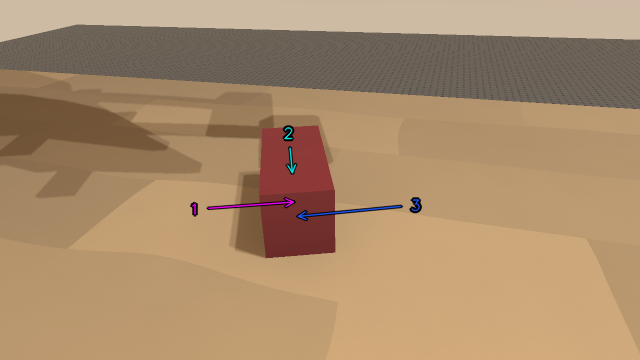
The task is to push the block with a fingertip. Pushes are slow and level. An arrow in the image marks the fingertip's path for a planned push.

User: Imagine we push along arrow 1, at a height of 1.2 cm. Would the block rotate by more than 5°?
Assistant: Yes
